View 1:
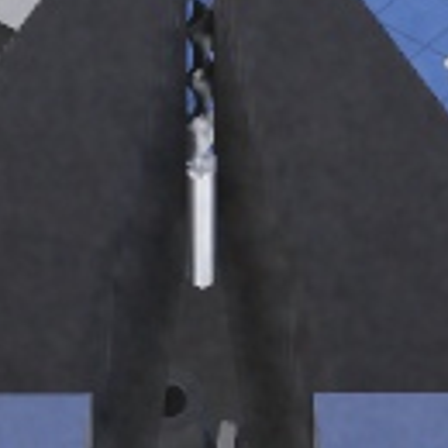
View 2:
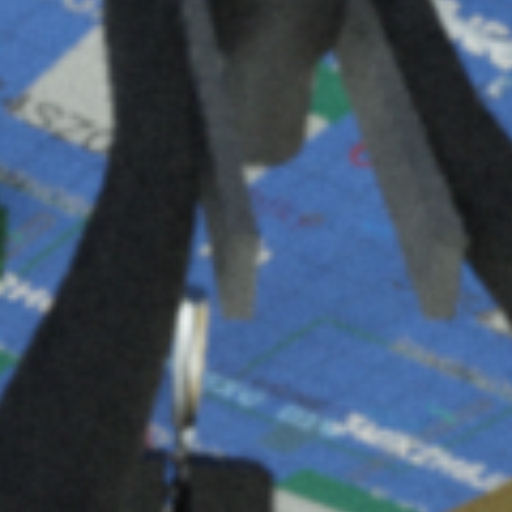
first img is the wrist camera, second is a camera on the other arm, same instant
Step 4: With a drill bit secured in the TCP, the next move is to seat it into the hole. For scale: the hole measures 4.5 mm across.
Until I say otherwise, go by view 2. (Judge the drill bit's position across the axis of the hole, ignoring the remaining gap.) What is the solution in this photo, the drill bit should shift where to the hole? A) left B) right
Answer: B
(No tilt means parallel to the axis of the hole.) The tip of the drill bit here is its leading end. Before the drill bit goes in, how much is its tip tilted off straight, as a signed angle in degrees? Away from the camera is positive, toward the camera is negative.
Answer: +3°
